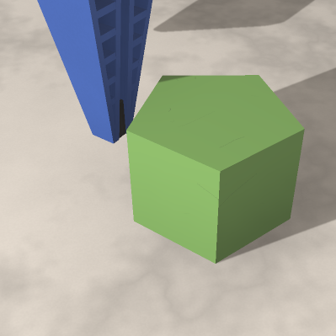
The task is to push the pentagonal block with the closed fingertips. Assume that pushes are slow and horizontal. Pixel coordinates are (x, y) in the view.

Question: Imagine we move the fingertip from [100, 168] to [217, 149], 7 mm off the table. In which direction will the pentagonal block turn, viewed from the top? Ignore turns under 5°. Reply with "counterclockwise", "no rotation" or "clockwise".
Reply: clockwise
